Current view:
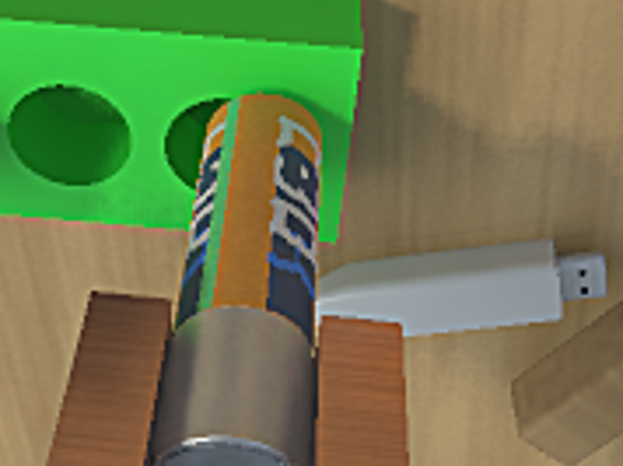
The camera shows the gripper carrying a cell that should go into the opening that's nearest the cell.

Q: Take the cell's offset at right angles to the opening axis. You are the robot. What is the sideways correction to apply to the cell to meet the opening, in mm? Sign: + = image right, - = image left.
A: -4.5 mm

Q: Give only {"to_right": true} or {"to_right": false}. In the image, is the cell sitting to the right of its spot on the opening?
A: {"to_right": true}

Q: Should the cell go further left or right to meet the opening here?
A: left

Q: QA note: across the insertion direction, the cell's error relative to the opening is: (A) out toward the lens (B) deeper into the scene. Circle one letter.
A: A

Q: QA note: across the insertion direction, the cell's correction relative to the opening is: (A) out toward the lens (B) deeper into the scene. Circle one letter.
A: B

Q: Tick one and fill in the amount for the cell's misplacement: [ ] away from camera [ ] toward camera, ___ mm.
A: Toward camera, 3.6 mm

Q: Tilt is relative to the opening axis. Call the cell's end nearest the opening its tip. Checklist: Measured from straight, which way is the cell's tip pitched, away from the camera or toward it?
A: The tip is pitched 2.2° toward the camera.
